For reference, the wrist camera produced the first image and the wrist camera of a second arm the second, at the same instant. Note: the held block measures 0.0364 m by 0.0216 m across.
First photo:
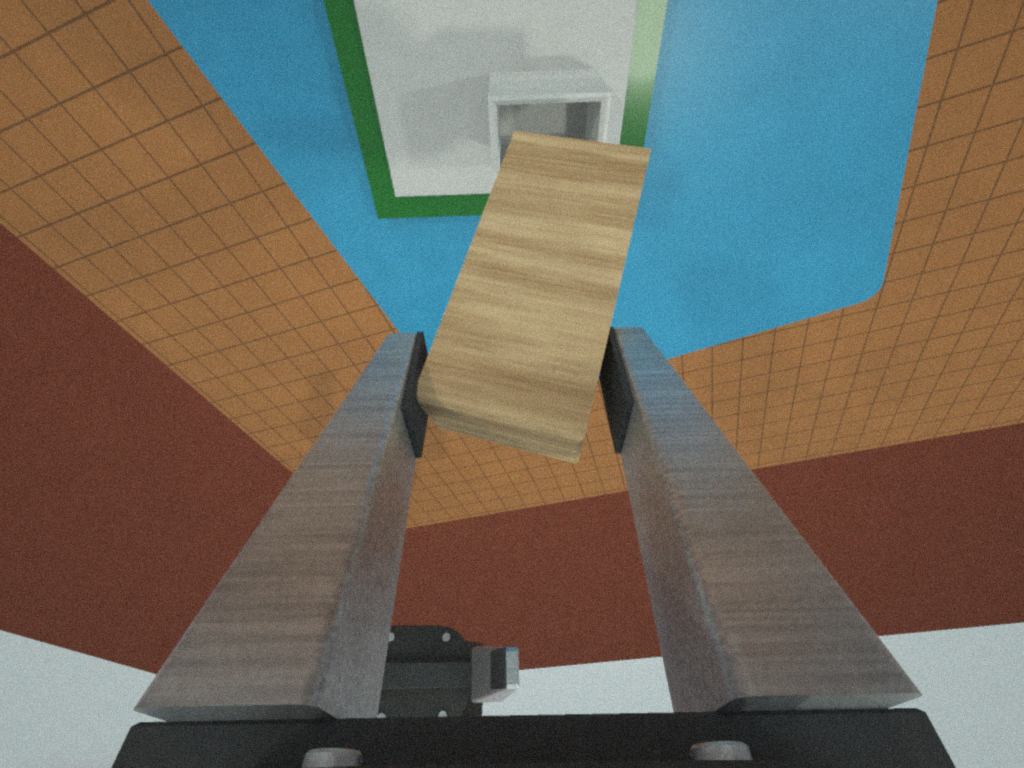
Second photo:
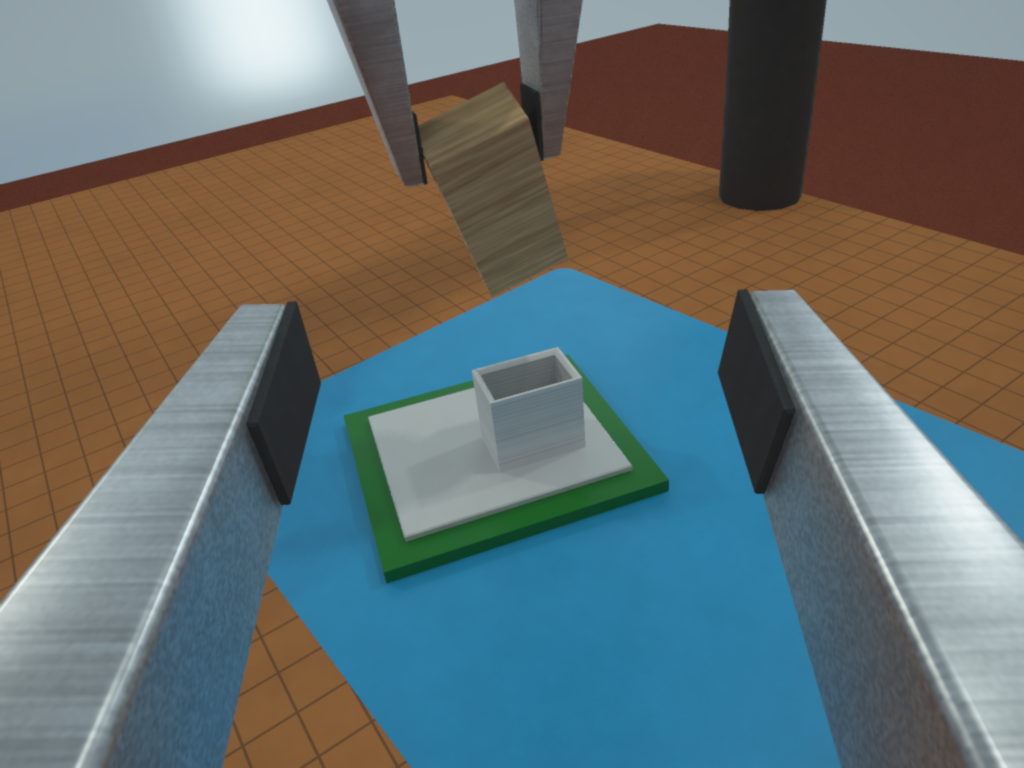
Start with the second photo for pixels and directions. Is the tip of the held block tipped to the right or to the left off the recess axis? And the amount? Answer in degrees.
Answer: right, 10 deg
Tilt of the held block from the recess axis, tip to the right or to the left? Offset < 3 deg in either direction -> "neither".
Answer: right
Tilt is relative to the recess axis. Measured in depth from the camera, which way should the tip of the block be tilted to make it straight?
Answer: Toward the camera
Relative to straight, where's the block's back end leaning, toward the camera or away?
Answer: It's leaning toward the camera.
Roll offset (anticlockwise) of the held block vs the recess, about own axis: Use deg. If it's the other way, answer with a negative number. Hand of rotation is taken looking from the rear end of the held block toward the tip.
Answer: 0
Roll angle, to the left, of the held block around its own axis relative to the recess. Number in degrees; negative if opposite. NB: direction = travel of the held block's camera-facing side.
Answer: 0
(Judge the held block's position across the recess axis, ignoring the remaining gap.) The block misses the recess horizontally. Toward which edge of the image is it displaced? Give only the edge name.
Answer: right
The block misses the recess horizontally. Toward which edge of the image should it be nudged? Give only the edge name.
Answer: left
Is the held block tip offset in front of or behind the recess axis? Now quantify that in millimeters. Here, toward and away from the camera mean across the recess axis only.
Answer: behind, 8.4 mm
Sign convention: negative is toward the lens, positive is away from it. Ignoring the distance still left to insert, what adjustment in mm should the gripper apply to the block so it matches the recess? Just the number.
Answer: -8.4
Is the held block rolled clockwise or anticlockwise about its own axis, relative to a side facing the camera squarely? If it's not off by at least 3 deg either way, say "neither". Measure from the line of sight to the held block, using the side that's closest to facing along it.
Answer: anticlockwise
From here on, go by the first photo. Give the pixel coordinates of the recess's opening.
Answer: [548, 139]
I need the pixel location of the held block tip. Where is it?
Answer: [579, 170]
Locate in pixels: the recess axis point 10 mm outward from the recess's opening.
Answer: [550, 148]
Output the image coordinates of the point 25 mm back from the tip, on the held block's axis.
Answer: [558, 240]
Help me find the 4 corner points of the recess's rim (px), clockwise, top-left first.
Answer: [496, 106], [602, 102], [595, 170], [499, 173]
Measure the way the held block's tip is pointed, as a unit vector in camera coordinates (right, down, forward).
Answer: [0.27, -0.90, 0.34]
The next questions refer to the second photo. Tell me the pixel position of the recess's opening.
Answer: [525, 373]
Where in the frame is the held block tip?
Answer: [520, 261]
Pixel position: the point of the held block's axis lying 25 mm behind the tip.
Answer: [506, 225]
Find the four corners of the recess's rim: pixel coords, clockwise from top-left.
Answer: [479, 371], [554, 351], [573, 376], [494, 398]
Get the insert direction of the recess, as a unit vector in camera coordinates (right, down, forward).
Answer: [0.09, 0.82, 0.57]
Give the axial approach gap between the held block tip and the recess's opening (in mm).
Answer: 53.3 mm
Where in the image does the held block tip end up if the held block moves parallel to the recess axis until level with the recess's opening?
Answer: [530, 363]
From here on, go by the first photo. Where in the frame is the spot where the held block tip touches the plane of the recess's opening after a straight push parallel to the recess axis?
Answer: [562, 117]
